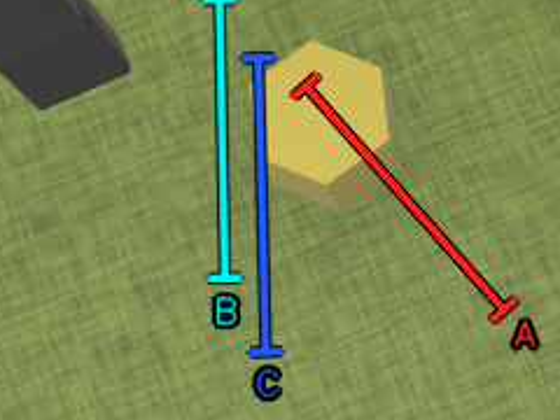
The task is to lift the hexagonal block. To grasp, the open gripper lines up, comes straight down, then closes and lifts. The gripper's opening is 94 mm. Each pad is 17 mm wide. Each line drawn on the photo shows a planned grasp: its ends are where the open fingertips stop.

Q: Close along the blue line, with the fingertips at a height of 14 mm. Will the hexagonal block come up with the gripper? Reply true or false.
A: false
